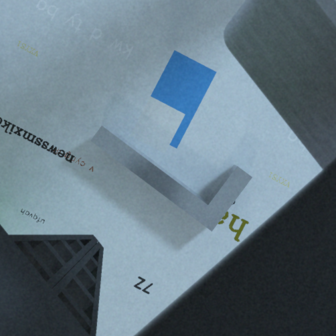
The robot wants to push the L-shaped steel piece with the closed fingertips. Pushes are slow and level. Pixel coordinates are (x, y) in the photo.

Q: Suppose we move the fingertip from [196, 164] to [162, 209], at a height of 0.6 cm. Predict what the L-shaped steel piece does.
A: It slides, and turns clockwise by about 15° (seen from above).
